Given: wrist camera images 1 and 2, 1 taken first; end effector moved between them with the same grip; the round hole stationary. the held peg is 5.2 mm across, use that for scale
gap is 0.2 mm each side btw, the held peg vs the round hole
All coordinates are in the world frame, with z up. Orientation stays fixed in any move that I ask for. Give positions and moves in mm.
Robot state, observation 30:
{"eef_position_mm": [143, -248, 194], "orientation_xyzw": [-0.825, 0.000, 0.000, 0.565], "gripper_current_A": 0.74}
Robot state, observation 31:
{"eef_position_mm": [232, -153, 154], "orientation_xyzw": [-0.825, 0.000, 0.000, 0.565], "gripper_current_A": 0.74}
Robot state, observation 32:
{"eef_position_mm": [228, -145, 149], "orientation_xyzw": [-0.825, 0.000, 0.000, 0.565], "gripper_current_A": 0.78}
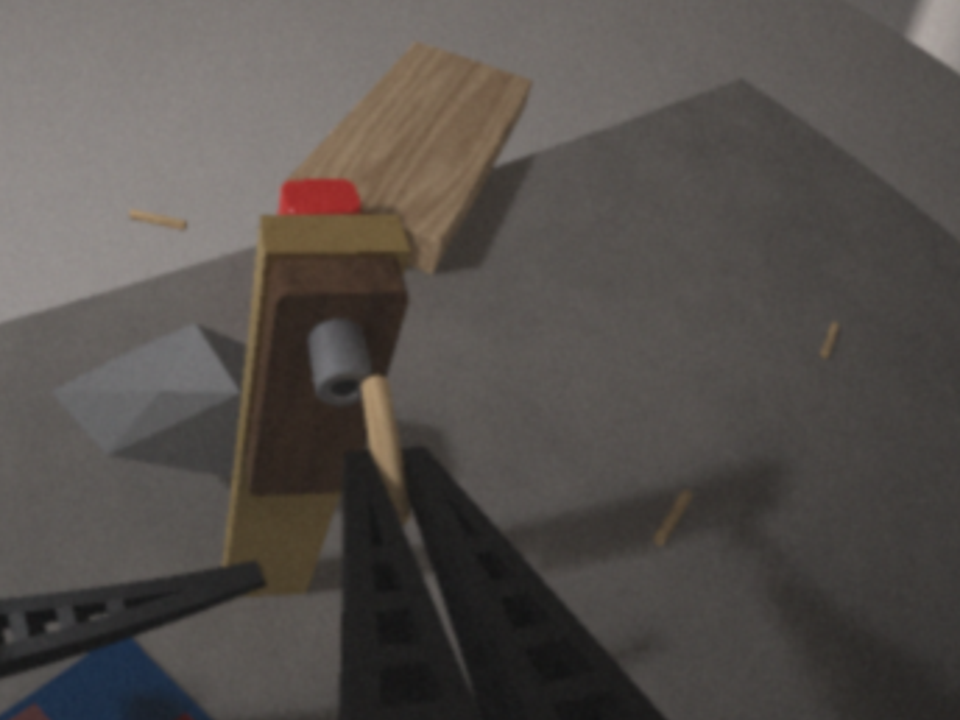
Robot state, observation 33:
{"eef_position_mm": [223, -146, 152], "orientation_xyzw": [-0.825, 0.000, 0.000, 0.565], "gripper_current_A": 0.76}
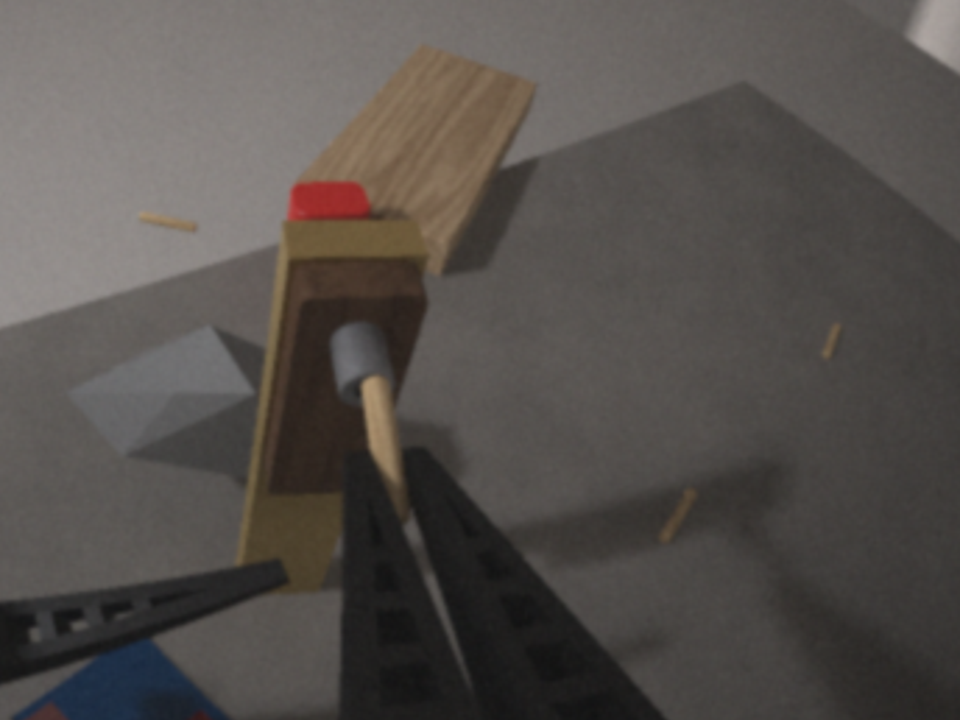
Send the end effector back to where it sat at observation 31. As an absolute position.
[232, -153, 154]

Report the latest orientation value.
[-0.825, 0.000, 0.000, 0.565]
